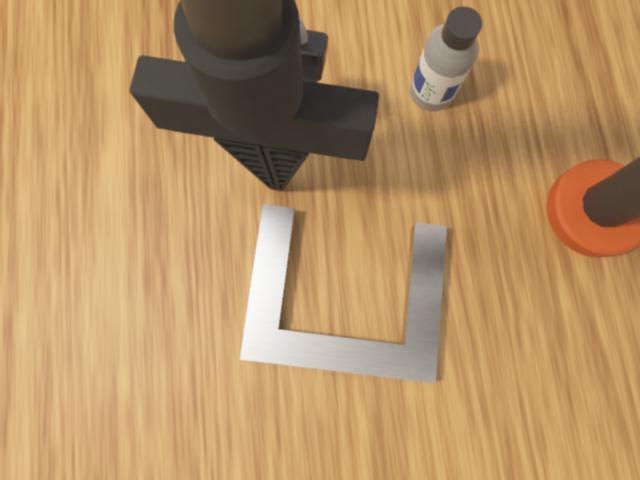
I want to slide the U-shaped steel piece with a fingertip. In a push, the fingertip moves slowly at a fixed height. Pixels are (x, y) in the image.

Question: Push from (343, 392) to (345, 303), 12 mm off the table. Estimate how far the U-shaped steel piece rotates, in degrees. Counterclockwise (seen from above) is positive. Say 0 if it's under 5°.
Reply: 0
